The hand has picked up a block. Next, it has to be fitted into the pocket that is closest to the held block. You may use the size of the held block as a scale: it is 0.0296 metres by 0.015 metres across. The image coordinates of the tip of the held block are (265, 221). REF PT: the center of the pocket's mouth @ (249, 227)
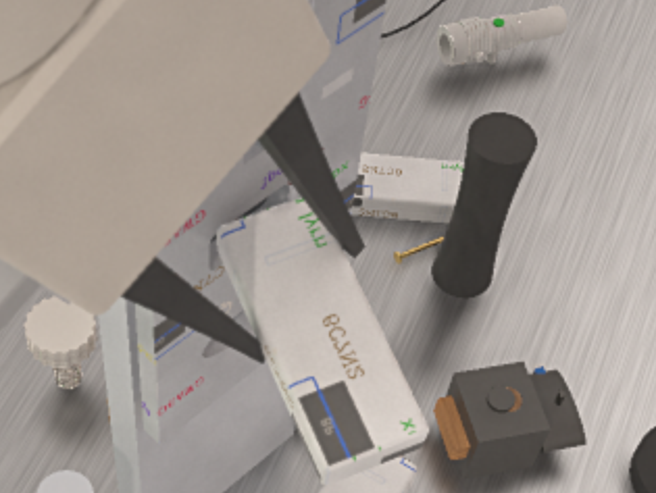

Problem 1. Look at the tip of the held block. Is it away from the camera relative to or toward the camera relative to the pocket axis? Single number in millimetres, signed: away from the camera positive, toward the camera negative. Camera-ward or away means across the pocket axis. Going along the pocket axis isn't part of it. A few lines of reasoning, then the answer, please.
Tip at (265, 221), pocket at (249, 227)
Gap along the axis ≈ 6.2 mm
Pushed straight in, it lands at (250, 207)
Its miss has a component of 12.0 px toward the camera
Scale that way ≈ 1.59 px/mm
Offset = 12.0 / 1.59 = 7.5 mm
=> -7.5
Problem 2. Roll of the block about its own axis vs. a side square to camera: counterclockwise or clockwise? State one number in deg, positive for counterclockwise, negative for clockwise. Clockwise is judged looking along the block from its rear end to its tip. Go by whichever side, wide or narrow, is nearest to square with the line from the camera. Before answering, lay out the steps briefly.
Across its tip, its midline runs from (218, 237) to (311, 204)
Square to the camera, that would run from (220, 242) to (311, 199)
So it's rolled about 12° clockwise
=> -12
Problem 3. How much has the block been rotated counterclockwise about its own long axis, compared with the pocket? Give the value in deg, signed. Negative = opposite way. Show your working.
Across its tip, its midline runs from (218, 237) to (311, 204)
Matched to the pocket, that would run from (219, 234) to (311, 208)
So it's rolled about 8° counterclockwise
=> 8
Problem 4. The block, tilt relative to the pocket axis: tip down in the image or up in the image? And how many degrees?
23° up
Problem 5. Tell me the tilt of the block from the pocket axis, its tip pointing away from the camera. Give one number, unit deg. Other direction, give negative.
2
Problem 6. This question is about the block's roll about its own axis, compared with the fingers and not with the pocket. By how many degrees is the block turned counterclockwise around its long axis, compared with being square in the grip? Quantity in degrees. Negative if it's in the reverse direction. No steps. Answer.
-19
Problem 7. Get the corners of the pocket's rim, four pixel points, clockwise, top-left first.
(209, 238), (290, 180), (286, 217), (208, 274)
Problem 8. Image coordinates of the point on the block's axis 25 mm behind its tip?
(301, 297)
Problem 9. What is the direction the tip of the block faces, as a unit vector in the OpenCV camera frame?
[-0.38, -0.87, 0.31]
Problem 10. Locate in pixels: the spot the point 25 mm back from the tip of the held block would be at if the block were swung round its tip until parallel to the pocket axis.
(330, 275)
